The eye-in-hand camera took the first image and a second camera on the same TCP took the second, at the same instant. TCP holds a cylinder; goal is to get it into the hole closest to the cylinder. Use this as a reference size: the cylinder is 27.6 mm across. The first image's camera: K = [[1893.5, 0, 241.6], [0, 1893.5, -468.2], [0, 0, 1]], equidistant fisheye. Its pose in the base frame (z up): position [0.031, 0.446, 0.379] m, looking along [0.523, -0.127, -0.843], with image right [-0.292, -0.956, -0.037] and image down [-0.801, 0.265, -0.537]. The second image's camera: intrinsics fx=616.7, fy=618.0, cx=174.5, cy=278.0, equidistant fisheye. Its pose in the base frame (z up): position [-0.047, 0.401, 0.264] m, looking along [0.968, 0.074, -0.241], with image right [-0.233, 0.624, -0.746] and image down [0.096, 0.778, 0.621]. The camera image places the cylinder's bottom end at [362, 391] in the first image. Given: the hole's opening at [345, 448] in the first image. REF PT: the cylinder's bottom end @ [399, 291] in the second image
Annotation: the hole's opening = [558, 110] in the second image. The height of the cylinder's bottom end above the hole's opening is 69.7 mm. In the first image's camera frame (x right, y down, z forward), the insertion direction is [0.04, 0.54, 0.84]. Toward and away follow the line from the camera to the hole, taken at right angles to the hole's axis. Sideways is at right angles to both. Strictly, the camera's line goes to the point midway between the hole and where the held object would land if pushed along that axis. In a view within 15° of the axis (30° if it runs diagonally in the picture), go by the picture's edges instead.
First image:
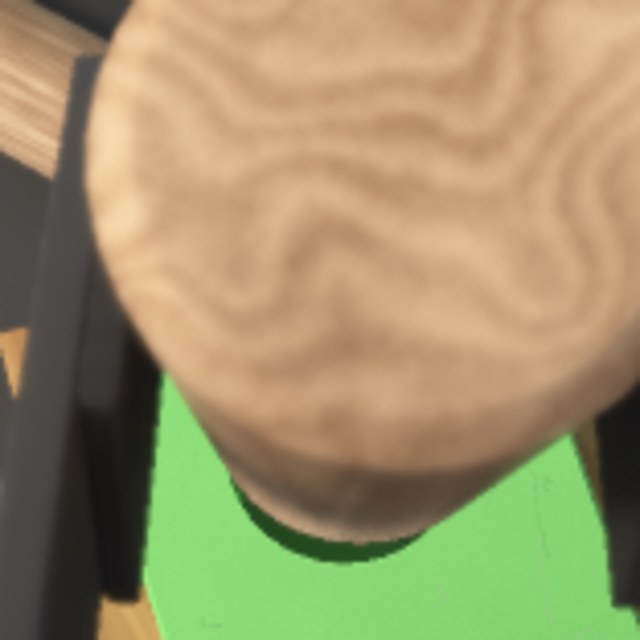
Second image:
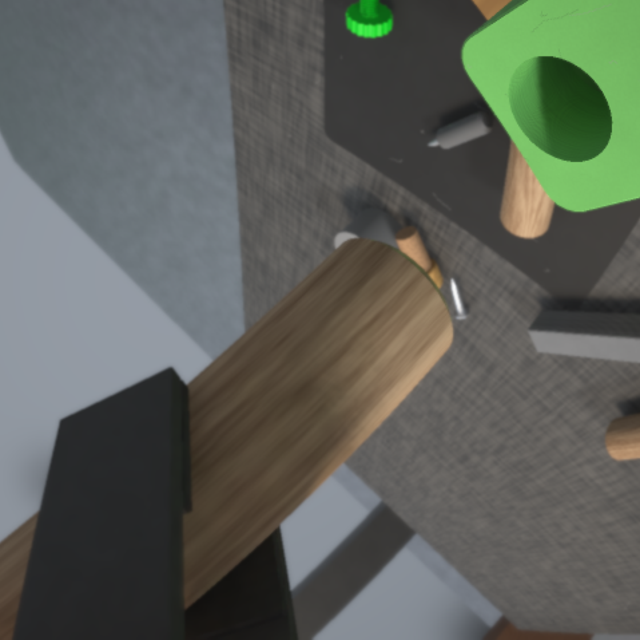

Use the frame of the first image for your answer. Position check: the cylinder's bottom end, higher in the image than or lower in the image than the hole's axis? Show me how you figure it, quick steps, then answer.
Tip at [362, 391], hole at [345, 448]
Gap along the axis ≈ 69.7 mm
Pushed straight in, it lands at [349, 453]
Its miss has a component of 5.4 px down in the image
Scale that way ≈ 7.83 px/mm
Offset = 5.4 / 7.83 = 0.7 mm
So: lower

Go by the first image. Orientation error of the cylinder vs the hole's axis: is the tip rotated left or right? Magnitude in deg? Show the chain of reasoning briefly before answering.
Tip at [362, 391]
50 mm back along its center line: [381, 302]
If it were straight, that would be at [380, 303]
The difference has a component of 0.6 px right
At about 15.94 px/mm, that's 0.6 / 15.94 = 0.0 mm
Its rear end leans asin(0.0 / 50) = 0° that way
So: 0°
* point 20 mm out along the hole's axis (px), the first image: [348, 433]
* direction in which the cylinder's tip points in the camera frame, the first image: [0.04, 0.54, 0.84]
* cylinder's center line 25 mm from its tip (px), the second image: [307, 384]
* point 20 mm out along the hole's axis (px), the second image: [524, 152]
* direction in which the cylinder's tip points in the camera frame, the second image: [0.75, -0.62, 0.24]
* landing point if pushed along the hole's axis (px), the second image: [560, 108]
